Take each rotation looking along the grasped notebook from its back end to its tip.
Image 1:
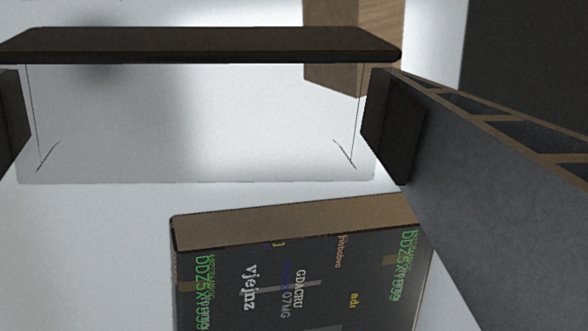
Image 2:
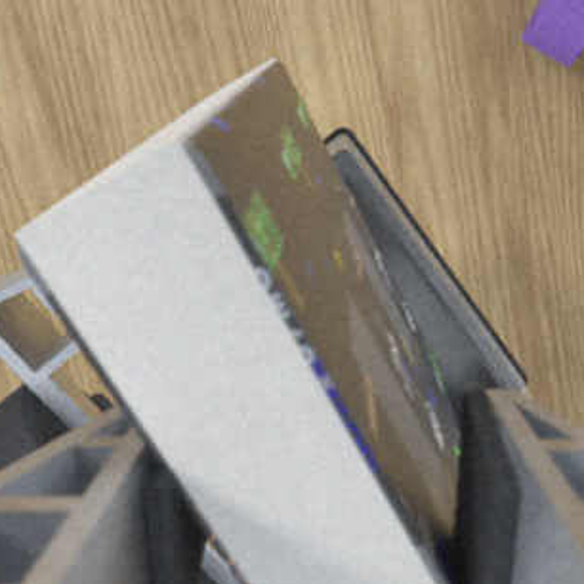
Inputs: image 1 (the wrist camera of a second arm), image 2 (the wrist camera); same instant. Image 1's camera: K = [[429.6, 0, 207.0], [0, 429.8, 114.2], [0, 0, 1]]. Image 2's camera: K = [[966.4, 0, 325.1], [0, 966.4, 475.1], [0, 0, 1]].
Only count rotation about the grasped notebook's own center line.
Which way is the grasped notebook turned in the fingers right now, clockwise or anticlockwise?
anticlockwise
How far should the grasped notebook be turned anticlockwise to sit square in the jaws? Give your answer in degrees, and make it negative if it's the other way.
-29
